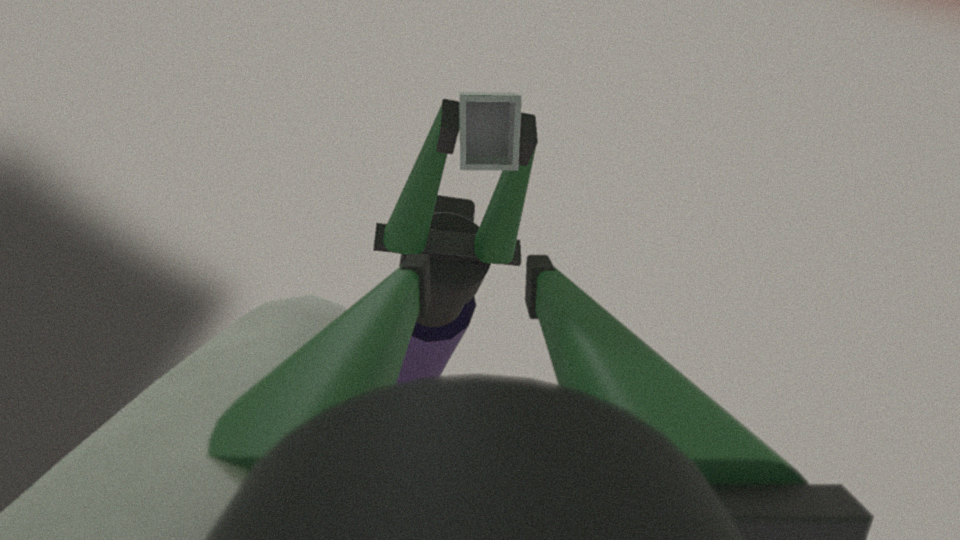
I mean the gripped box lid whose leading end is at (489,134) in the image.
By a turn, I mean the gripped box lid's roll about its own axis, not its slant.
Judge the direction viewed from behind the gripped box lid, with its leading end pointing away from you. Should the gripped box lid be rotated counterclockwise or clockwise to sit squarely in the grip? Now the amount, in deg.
9° counterclockwise
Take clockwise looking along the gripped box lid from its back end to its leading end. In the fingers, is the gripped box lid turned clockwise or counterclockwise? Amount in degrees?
9° clockwise
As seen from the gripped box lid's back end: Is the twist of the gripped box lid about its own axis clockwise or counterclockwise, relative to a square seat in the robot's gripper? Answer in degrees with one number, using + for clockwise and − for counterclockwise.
9
